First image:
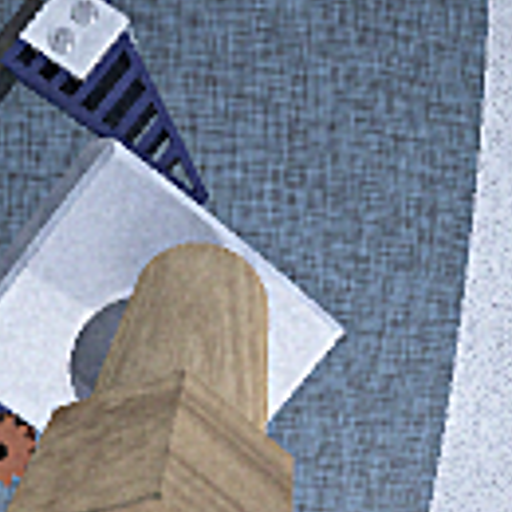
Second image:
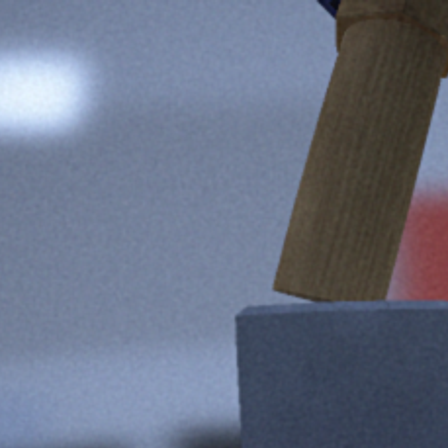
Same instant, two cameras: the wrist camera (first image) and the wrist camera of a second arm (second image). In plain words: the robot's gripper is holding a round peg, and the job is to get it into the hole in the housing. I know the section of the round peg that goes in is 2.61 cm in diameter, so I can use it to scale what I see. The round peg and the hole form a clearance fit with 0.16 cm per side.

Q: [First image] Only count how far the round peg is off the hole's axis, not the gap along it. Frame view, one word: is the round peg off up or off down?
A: up
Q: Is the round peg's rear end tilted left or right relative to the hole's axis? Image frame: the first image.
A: Left
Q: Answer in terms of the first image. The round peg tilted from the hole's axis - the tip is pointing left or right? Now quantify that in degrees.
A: Right, 13 degrees
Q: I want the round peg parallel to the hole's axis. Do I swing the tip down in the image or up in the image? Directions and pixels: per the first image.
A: Down
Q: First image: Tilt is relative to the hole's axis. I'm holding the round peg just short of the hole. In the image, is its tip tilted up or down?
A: Up
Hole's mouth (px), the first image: (144, 370)
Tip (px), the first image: (200, 307)
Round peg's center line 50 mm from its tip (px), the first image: (177, 420)
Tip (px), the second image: (326, 302)
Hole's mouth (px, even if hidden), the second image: (399, 317)
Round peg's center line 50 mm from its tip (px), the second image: (377, 112)
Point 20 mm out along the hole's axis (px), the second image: (395, 235)
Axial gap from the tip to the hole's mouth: 3.9 mm
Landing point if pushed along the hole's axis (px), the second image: (327, 318)
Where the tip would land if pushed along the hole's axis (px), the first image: (196, 304)
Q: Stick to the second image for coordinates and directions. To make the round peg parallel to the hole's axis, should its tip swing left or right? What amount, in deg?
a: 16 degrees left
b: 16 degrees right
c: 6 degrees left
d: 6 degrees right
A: b
